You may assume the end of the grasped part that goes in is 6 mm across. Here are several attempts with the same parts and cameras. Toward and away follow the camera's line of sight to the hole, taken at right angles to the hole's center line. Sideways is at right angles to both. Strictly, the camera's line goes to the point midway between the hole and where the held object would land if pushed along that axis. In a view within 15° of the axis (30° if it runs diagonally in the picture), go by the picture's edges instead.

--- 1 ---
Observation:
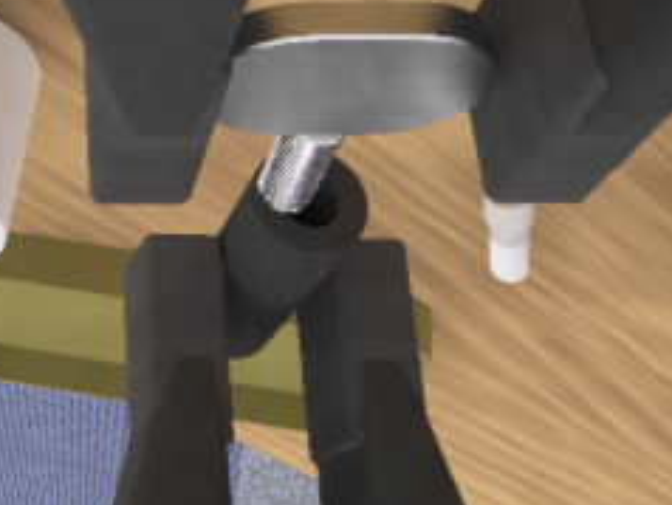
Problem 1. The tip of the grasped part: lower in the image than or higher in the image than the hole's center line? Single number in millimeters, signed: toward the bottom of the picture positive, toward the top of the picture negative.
-0.1
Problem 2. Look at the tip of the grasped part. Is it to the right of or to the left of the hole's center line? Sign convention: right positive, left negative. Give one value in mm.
-3.5
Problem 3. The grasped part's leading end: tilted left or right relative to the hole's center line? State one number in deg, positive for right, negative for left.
+4

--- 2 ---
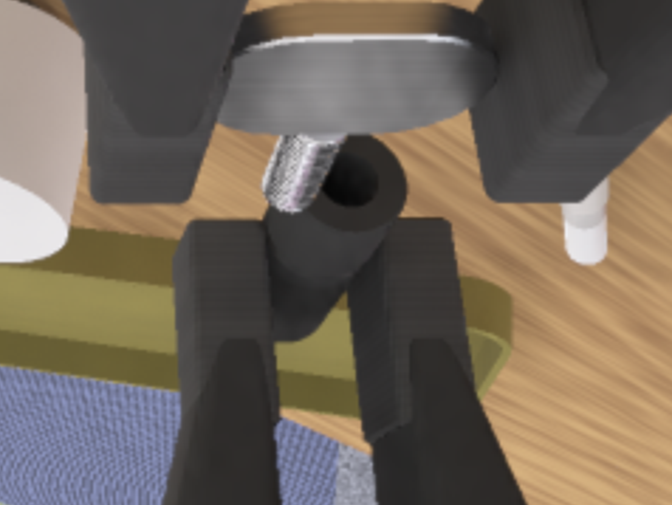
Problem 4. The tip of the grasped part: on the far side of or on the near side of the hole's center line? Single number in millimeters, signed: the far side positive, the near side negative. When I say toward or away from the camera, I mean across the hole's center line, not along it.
-5.9
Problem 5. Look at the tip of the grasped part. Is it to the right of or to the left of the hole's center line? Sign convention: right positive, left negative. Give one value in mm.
-5.2
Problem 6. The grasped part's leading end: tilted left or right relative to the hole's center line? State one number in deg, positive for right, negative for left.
0
